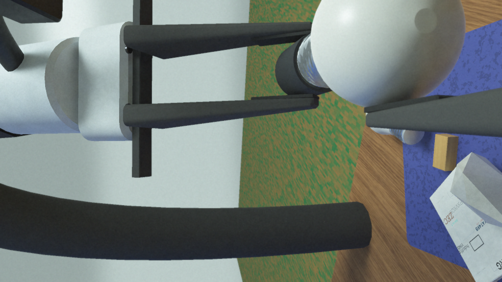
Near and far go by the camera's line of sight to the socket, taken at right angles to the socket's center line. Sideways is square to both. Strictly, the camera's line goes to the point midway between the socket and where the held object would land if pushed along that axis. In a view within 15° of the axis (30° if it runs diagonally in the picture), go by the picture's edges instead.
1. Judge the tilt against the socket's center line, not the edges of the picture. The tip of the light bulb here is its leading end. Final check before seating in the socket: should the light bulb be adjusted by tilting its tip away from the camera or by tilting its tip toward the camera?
It should be adjusted by tilting its tip 6.2° toward the camera.

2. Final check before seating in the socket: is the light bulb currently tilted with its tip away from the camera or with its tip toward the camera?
It is tilted with its tip 6.2° away from the camera.

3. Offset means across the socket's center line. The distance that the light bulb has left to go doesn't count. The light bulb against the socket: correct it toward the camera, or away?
away

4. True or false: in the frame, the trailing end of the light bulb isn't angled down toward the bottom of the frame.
False

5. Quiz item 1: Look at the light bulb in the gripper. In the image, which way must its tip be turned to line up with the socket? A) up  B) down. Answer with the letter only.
B

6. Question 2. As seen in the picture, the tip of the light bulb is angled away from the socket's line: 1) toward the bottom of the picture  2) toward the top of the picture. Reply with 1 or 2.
2
